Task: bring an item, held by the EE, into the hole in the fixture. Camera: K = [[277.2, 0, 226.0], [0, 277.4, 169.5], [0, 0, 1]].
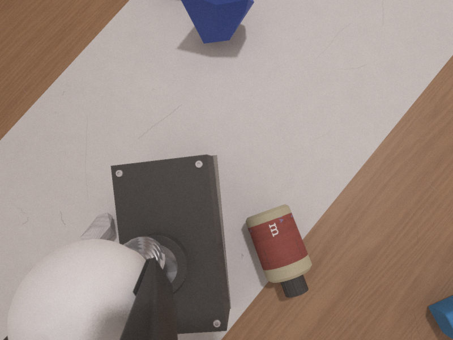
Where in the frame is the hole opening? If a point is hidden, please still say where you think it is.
(155, 266)
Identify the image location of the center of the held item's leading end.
(144, 257)
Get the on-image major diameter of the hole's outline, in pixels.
45 px
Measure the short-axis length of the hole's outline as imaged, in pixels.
42 px
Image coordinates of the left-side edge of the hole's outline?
(134, 265)
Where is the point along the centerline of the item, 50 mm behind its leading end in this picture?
(97, 297)
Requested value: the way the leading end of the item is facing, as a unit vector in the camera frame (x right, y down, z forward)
[0.09, -0.01, 1.00]
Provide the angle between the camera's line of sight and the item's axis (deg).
27°
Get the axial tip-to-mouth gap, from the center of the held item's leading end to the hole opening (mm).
7.8 mm
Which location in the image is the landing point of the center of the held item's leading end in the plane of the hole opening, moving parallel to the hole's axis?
(149, 253)
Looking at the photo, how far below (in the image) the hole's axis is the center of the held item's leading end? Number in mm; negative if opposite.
-7.9
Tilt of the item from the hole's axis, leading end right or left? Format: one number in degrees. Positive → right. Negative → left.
0
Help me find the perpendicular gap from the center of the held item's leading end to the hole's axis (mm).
8.8 mm
